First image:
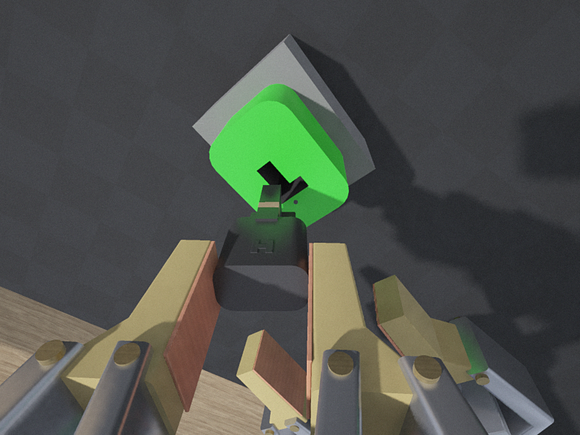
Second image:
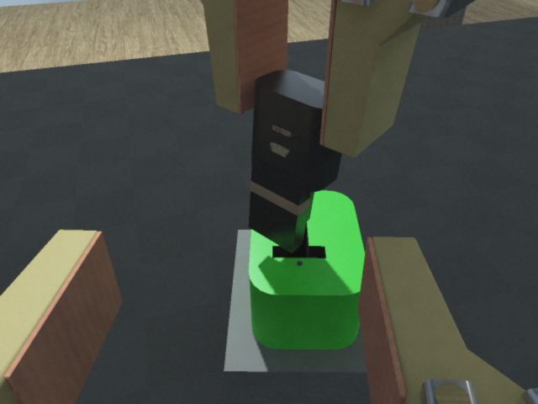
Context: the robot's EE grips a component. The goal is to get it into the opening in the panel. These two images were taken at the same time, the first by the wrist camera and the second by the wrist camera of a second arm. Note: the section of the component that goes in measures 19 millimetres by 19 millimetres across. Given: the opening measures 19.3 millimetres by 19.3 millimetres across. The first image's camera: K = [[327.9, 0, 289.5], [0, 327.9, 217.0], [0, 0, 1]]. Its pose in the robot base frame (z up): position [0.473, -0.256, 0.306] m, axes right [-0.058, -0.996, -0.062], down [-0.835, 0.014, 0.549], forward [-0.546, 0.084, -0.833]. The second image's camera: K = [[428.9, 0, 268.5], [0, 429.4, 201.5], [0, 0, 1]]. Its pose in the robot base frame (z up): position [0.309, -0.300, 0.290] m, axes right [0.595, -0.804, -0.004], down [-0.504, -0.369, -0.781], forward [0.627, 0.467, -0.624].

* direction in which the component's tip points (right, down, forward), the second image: [-0.07, 0.79, 0.61]
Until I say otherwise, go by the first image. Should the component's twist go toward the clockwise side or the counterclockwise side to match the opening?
counterclockwise
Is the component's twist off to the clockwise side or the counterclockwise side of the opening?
clockwise
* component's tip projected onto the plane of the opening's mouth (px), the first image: (275, 193)
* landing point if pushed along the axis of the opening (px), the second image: (285, 246)
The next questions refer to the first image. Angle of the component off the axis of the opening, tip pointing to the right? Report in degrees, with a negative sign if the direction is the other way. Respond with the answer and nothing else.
-1.7
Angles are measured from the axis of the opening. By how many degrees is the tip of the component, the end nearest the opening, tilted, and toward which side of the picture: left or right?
1.7° to the left
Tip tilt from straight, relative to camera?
4.1° away from the camera.
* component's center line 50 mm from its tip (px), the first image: (261, 285)
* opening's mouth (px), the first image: (277, 182)
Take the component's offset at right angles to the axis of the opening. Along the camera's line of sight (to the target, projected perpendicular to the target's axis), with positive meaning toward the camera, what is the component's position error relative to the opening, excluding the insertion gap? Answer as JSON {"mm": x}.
{"mm": -6}
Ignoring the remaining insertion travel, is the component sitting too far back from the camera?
Yes.
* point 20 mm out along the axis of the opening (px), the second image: (300, 196)
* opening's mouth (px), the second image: (298, 239)
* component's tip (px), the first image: (273, 204)
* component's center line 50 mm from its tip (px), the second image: (303, 93)
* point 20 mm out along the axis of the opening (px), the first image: (272, 206)
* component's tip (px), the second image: (286, 227)
